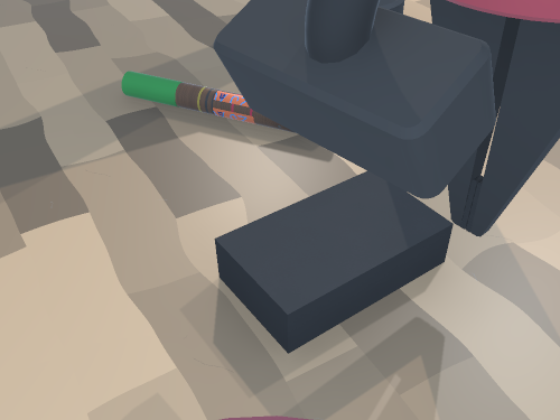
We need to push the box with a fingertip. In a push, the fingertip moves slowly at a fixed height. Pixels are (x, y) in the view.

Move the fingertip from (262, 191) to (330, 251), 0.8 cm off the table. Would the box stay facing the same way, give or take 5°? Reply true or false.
true
